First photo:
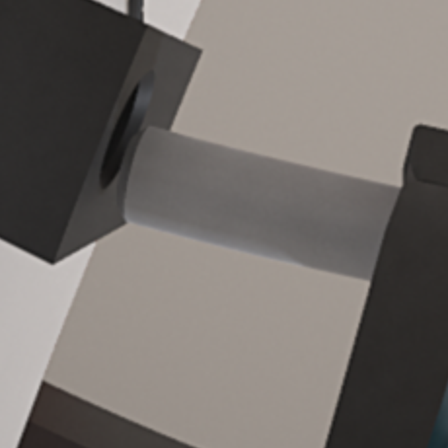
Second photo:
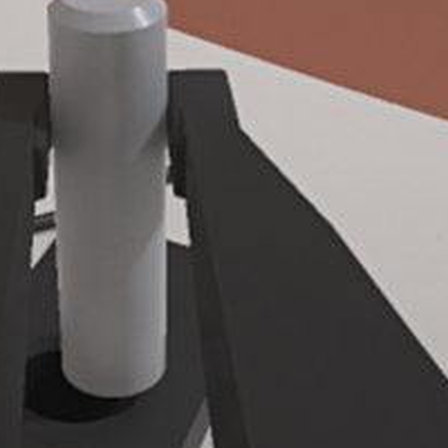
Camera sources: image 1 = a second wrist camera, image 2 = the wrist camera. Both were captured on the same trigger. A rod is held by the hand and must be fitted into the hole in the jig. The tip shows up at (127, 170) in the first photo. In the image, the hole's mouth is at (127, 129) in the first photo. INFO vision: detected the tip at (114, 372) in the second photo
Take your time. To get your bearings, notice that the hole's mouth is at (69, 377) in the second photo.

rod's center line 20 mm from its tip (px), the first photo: (245, 201)
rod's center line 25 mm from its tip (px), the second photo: (111, 251)
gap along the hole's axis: 2.0 mm
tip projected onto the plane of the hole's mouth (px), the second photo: (112, 380)
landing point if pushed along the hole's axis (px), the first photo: (116, 165)

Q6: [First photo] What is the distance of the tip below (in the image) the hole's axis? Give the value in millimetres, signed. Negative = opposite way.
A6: 6.1

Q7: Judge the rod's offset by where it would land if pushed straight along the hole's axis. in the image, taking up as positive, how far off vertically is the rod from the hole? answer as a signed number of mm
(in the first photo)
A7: -6.1 mm

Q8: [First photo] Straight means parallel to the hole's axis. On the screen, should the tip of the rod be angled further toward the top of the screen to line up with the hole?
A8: Yes

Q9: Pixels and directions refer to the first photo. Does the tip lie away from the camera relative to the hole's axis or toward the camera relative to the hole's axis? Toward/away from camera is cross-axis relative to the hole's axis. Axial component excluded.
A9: away

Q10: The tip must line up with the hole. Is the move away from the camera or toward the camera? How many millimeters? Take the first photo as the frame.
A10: toward, 3.5 mm
